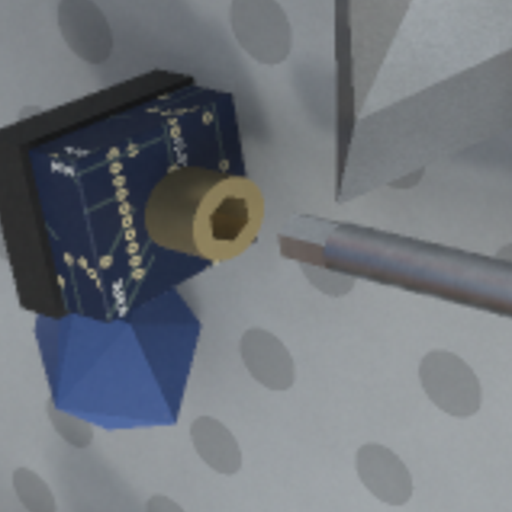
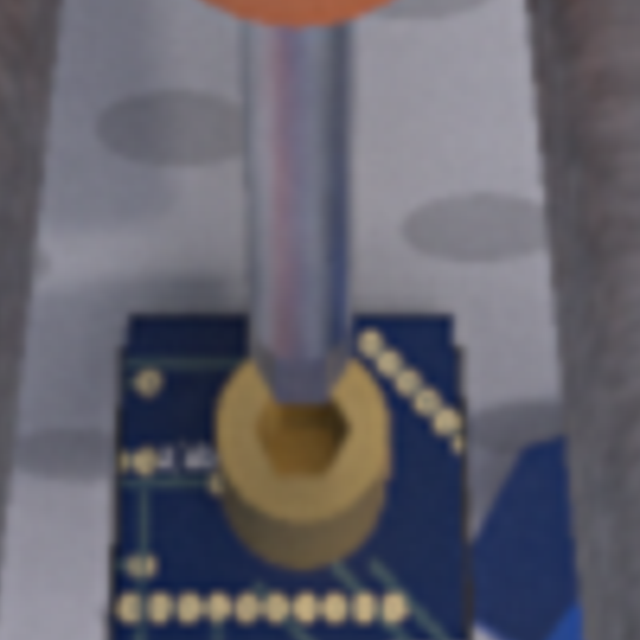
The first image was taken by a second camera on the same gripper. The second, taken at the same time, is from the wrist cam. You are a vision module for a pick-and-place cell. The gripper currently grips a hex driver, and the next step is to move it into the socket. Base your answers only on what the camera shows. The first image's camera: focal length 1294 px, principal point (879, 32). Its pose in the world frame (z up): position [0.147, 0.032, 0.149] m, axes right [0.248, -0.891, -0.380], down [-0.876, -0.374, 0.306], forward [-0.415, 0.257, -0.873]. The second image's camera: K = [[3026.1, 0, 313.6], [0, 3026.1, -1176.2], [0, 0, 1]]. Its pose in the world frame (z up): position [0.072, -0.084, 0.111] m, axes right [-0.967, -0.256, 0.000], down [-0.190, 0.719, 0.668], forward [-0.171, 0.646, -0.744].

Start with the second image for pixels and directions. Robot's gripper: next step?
It's lined up and straight, so guide it straight in.
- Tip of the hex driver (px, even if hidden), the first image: (294, 235)
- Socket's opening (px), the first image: (229, 218)
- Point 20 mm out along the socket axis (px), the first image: (324, 242)
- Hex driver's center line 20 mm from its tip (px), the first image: (393, 260)
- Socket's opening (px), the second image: (302, 428)
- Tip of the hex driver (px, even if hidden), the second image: (301, 360)
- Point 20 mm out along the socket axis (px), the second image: (301, 327)
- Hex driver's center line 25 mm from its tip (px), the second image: (300, 221)
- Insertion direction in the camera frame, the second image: [0.00, 0.74, 0.67]
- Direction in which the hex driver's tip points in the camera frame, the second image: [0.00, 0.74, 0.67]
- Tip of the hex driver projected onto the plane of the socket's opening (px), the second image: (302, 428)
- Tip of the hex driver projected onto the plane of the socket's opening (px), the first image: (229, 218)
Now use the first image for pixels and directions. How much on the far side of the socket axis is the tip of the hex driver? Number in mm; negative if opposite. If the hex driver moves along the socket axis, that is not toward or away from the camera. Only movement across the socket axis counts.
0.0
